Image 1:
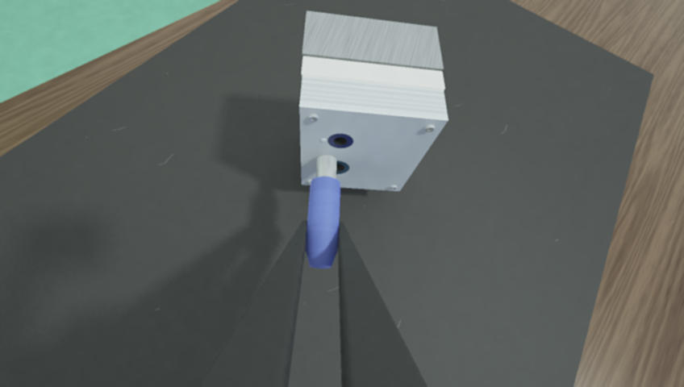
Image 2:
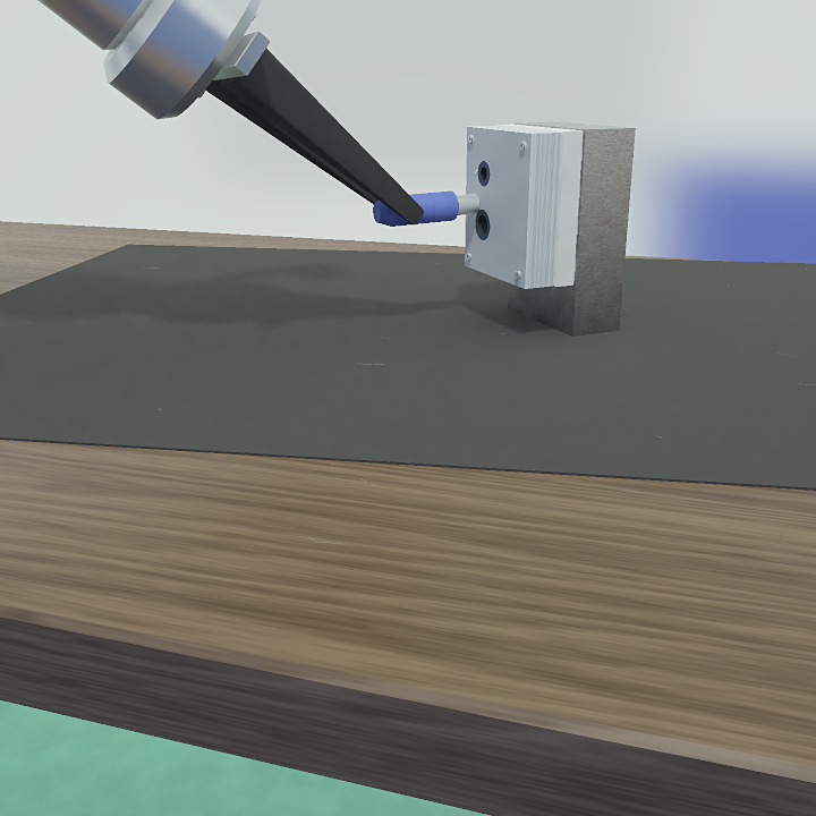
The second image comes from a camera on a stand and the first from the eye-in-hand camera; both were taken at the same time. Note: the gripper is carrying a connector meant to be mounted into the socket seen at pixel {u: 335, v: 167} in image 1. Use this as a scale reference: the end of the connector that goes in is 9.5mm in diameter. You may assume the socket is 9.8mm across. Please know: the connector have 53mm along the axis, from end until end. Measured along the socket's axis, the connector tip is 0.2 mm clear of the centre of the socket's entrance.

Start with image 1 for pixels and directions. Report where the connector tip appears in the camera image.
(327, 157)

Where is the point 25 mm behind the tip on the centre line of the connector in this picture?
(324, 204)

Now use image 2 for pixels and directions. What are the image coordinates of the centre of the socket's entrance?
(482, 225)

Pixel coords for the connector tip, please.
(477, 203)

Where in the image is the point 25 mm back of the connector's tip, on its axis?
(431, 207)

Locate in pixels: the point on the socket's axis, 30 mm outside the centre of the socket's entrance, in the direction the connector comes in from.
(427, 229)

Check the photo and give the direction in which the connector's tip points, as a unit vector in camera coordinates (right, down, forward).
[0.91, -0.17, 0.37]

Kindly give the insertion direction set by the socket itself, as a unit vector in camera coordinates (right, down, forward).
[0.91, -0.15, 0.39]

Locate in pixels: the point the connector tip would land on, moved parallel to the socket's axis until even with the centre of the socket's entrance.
(478, 203)

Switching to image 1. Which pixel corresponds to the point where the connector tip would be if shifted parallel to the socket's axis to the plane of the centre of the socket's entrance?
(327, 157)

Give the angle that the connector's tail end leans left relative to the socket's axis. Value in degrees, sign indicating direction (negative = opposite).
0.7

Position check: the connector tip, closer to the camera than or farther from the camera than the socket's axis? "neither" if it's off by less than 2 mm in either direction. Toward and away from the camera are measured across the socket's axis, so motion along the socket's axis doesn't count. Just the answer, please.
Closer

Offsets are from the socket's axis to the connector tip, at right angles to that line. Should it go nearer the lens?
No
